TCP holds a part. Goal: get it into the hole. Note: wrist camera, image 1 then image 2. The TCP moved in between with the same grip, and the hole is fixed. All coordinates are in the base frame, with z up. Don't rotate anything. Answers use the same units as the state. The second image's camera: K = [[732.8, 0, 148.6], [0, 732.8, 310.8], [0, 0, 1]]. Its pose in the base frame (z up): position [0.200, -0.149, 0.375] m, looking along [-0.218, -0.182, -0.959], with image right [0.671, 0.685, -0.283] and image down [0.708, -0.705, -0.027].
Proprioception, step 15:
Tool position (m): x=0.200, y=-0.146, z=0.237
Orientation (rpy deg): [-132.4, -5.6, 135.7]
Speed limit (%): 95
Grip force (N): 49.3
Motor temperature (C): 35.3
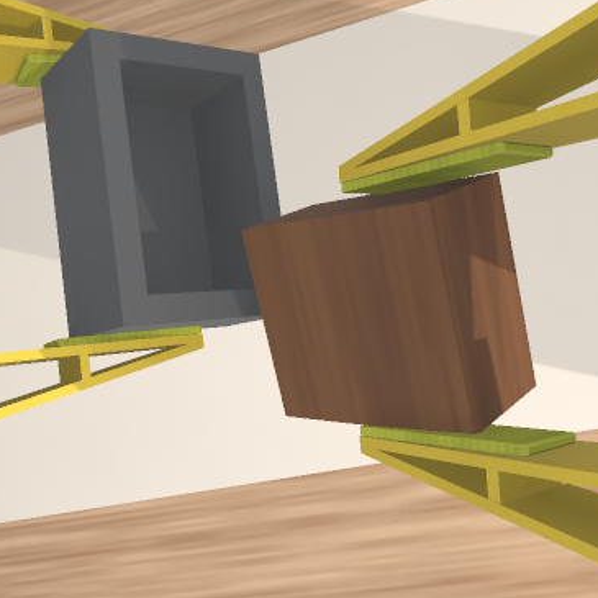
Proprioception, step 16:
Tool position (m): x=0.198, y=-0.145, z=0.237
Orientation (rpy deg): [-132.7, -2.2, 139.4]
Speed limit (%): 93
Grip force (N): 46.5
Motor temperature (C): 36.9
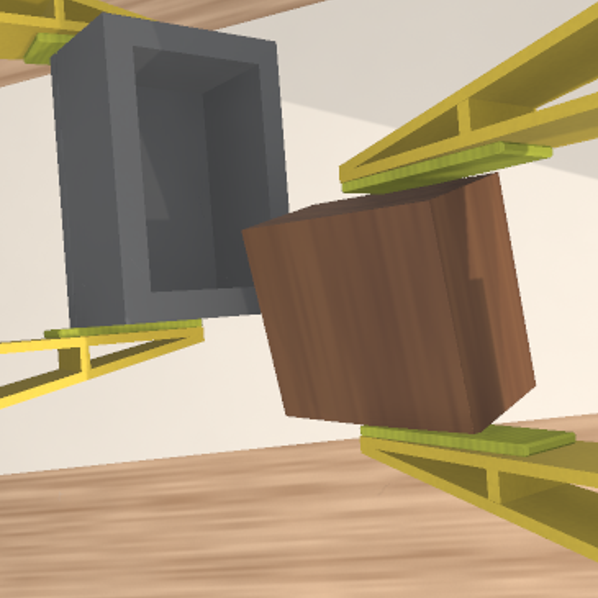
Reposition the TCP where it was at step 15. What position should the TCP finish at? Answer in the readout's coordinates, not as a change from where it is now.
x=0.200, y=-0.146, z=0.237
